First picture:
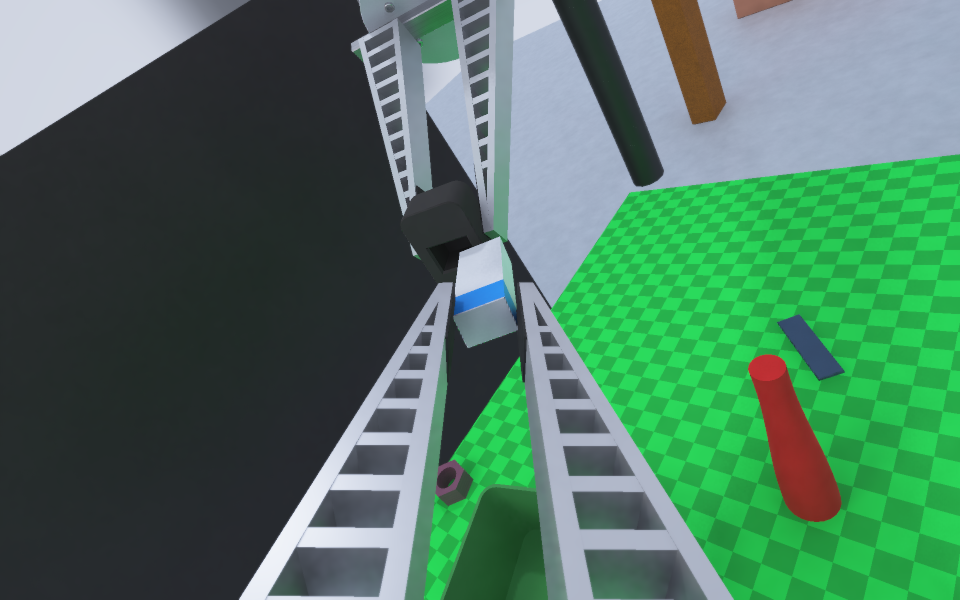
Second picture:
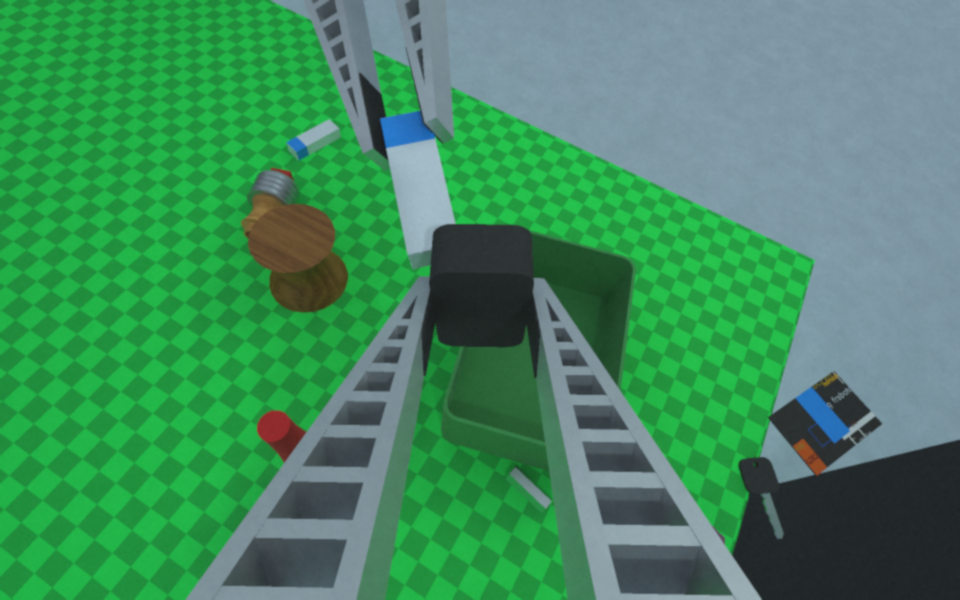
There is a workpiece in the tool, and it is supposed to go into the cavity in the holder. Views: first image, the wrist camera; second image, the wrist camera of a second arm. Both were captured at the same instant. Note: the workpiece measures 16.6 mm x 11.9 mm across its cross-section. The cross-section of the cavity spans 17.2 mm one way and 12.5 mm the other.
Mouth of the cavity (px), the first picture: [454, 255]
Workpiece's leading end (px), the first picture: [485, 257]
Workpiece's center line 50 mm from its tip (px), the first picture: [485, 320]
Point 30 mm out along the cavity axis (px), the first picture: [438, 306]
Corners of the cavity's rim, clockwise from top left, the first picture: [428, 249], [466, 237], [480, 261], [443, 272]
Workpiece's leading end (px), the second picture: [435, 257]
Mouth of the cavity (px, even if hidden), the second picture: [479, 269]
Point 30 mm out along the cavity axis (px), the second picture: [481, 195]
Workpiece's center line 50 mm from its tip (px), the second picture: [407, 128]
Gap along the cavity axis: 5.5 mm
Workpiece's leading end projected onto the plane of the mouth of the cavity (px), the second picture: [434, 271]
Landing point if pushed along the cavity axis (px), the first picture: [487, 249]

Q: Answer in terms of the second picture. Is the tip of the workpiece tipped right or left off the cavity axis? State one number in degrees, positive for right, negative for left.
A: 14

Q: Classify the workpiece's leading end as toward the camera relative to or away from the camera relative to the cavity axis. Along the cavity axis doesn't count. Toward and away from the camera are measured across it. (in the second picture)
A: Away

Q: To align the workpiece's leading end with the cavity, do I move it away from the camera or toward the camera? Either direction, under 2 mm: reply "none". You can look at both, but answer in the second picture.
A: Toward

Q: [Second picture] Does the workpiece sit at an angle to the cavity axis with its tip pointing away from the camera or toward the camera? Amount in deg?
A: Away, 10 degrees

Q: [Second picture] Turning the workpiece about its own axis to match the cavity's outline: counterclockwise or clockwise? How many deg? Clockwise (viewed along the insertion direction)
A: Counterclockwise, 2 degrees

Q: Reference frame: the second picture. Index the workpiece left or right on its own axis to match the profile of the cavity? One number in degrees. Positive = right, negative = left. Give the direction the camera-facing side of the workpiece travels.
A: 2

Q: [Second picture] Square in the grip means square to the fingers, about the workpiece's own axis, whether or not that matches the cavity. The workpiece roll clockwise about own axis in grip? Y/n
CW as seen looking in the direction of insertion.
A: No

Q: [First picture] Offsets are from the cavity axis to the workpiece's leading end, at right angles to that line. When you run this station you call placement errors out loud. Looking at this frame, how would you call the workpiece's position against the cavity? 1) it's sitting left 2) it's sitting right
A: 2

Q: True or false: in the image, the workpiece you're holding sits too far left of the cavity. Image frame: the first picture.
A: False
